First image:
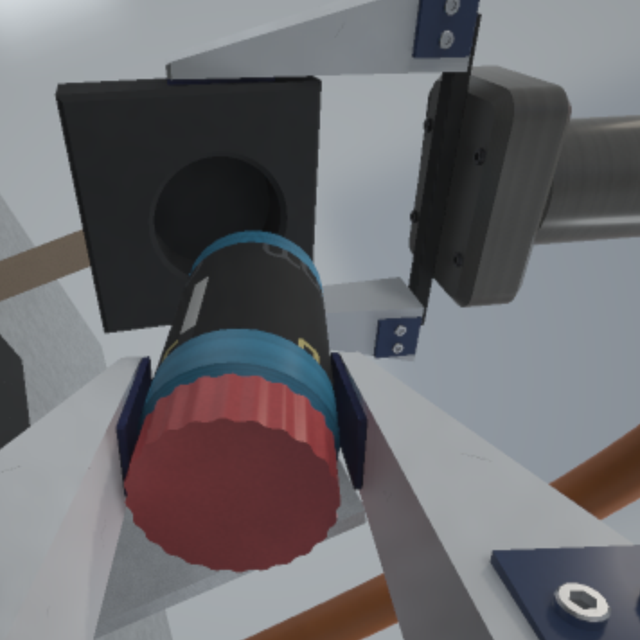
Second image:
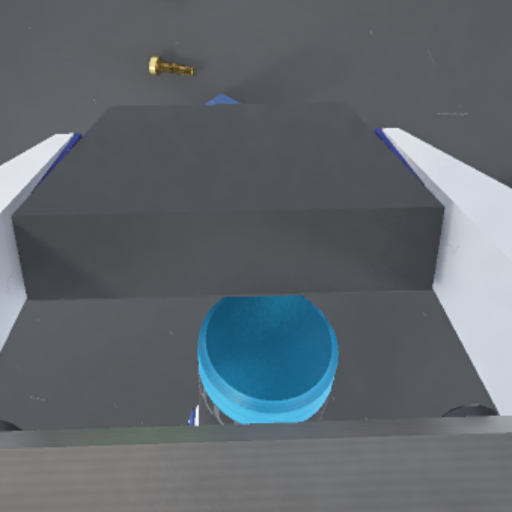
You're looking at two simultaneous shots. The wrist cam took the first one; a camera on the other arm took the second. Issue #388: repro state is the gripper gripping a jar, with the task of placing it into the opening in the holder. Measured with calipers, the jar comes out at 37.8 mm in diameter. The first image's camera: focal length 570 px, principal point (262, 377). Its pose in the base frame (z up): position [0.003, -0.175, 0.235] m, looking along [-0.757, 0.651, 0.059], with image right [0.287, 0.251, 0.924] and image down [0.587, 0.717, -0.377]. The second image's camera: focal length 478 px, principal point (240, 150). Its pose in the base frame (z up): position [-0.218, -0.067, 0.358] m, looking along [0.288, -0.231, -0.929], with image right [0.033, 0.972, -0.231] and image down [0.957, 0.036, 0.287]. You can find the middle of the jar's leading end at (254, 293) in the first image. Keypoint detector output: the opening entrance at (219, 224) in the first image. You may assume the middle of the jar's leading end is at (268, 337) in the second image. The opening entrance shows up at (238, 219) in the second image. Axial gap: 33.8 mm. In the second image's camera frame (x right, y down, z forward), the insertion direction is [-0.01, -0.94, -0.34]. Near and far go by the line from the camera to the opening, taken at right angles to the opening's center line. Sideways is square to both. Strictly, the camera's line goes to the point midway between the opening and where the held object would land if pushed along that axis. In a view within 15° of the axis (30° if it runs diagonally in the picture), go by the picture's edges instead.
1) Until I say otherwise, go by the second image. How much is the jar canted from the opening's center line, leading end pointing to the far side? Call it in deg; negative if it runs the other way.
-15

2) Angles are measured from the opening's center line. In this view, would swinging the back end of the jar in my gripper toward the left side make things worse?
Yes

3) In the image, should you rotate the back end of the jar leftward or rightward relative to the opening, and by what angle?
Rightward, 3°

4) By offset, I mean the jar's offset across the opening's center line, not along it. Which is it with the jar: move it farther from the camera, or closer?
Move it farther from the camera, 3 mm.

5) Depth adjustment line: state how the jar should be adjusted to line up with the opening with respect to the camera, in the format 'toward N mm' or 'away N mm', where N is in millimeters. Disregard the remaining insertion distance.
away 3 mm

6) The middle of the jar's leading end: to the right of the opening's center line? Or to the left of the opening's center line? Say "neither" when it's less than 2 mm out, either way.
right

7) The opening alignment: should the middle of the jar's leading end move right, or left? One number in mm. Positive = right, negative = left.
-8
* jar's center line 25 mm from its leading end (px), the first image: (250, 337)
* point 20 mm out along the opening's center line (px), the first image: (231, 249)
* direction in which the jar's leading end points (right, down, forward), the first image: [0.04, -0.56, 0.83]
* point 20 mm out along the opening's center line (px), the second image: (239, 286)
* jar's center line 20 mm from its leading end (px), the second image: (263, 377)
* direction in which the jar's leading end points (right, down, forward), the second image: [0.04, -0.81, -0.58]
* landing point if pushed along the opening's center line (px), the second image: (270, 225)
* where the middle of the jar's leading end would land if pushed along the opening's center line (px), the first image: (231, 245)

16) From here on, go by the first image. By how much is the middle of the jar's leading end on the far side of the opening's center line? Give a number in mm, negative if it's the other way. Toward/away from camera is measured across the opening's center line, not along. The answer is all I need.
8

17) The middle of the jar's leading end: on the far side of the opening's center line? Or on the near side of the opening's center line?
far side

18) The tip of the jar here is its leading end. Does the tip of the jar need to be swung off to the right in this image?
No.
